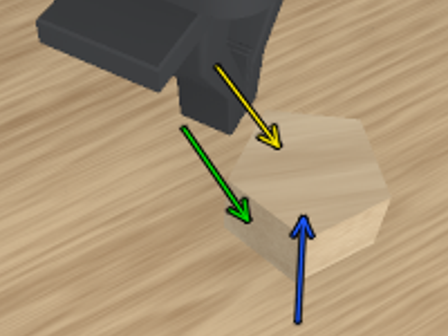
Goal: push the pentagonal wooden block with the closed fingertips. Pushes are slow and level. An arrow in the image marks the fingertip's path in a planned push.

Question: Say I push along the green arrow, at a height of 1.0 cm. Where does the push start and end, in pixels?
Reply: From (183, 128) to (247, 219)

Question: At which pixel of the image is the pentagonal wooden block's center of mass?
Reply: (304, 191)

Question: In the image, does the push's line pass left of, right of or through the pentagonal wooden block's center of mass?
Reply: Left of it

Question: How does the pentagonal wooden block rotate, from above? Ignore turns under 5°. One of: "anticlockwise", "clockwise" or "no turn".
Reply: anticlockwise
